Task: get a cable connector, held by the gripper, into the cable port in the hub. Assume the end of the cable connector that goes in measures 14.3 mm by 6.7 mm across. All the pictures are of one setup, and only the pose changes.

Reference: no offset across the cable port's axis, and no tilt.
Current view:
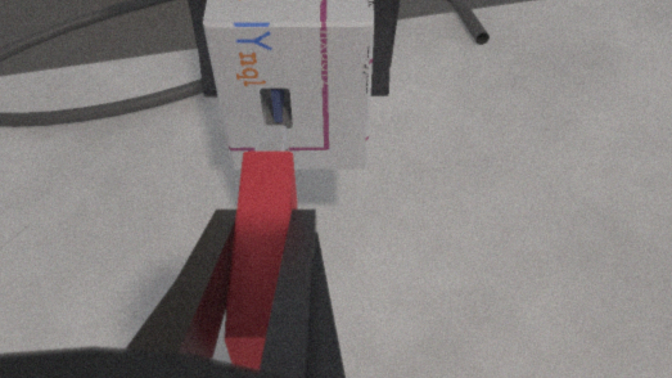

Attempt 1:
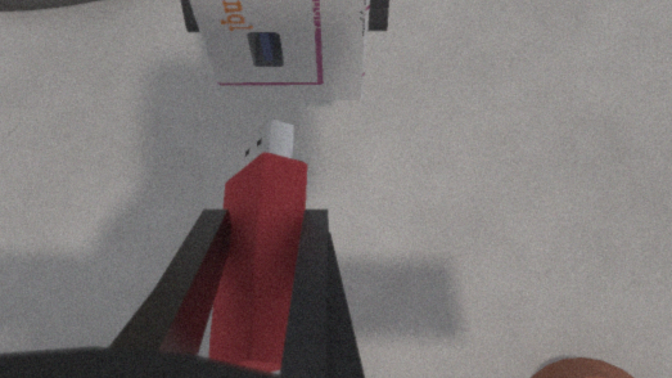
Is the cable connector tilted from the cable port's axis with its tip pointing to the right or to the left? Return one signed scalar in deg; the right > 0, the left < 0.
+1
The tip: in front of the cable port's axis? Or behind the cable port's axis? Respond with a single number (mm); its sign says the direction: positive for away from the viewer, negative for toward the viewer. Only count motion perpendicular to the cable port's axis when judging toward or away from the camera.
+8.4
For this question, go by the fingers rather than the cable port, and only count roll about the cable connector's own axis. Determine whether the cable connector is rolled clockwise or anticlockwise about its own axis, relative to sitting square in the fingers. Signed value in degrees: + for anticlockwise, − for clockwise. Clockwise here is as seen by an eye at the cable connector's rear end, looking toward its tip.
-32
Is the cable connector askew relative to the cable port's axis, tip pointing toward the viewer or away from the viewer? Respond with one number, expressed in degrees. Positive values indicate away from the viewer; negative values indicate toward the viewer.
+2

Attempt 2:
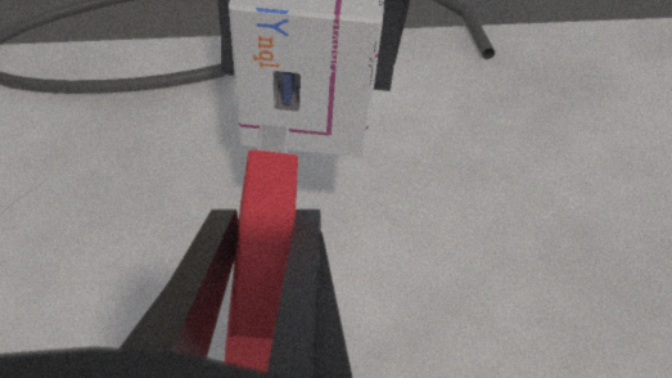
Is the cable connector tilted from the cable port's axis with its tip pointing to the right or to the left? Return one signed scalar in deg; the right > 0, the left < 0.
-5
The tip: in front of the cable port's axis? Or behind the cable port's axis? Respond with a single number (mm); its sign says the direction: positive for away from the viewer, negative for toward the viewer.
-8.1
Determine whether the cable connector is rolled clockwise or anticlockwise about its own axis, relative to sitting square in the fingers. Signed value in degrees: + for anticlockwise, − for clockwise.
-11

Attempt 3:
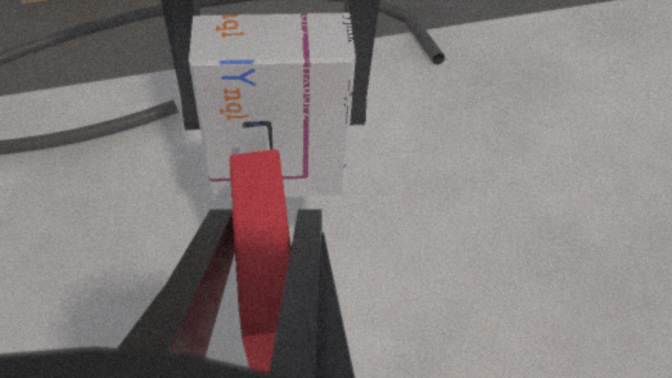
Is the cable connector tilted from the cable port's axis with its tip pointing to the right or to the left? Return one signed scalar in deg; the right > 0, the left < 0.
-4
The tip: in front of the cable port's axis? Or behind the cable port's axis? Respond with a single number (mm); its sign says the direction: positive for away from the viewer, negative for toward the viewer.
-7.5
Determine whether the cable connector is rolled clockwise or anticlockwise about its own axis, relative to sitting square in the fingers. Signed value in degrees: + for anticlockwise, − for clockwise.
0
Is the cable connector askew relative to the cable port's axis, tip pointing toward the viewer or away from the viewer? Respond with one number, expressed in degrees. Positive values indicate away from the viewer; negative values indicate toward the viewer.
+1
